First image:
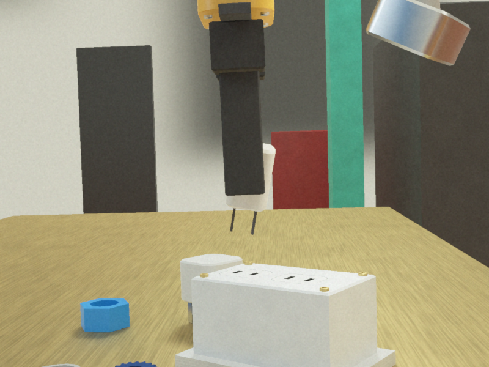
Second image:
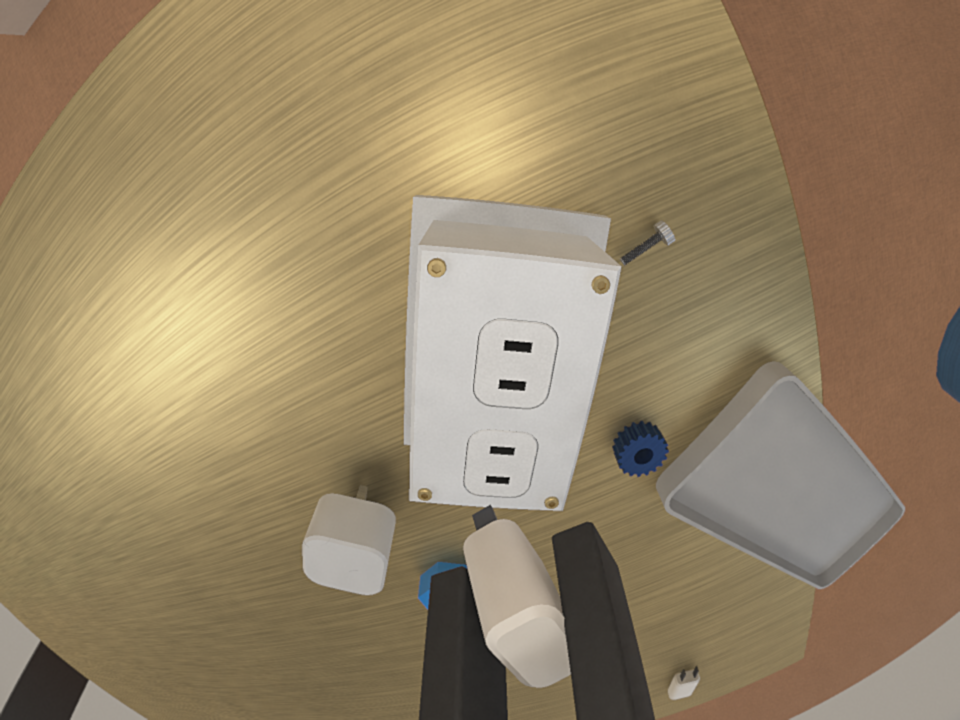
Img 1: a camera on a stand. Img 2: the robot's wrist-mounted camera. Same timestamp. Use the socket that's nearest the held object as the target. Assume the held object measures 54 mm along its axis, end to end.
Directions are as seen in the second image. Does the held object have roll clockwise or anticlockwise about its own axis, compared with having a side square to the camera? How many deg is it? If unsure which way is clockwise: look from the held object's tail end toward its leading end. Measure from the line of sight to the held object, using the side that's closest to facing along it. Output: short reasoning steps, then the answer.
Across its leading end, its midline runs from [483, 531] to [501, 520]
Square to the camera, that would run from [482, 529] to [502, 522]
So it's rolled about 12° anticlockwise
=> Anticlockwise, 12°
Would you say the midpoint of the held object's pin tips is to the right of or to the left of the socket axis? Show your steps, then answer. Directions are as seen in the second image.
Leading end at [492, 526], socket at [499, 465]
Gap along the axis ≈ 24.5 mm
Pushed straight in, it lands at [491, 473]
Its miss has a component of 9.3 px to the left
Scale that way ≈ 2.99 px/mm
Offset = 9.3 / 2.99 = 3.1 mm
=> Left
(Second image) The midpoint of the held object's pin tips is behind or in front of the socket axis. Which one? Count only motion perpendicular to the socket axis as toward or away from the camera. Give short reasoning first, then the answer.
The second image: leading end at [492, 526], socket at [499, 465]
The first image: leading end at [241, 231], socket at [245, 272]
Let g be the gap along the axis, d the offset away from the second image's camera, and s the offset to the right in the second image
s ≈ -3.1 mm
In the second image it looks 18.0 mm out along the axis: 0.63 g + 0.78 d + 0.01 s = 18.0
In the first image it looks 24.8 mm out along the axis: 0.98 g + 0.09 d - 0.17 s = 24.8
Solving: g = 24.5 mm, d = 3.4 mm
=> Behind
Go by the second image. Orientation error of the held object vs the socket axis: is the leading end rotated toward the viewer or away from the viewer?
Away
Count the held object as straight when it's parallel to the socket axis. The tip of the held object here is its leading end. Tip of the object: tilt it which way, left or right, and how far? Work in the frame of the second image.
10° to the right
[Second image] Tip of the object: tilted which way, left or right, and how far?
10° to the left
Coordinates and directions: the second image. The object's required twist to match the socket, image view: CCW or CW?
CW
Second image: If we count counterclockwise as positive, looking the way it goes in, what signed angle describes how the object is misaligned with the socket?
34°
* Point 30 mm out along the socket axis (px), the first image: [244, 222]
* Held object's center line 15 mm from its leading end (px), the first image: [245, 208]
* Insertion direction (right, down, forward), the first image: [0.03, 1.00, 0.06]
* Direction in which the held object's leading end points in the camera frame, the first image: [-0.14, 0.93, 0.33]
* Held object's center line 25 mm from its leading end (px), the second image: [510, 574]
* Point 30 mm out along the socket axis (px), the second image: [503, 531]
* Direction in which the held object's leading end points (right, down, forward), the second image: [-0.15, -0.16, 0.97]
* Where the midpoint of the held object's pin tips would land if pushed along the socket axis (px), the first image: [243, 271]
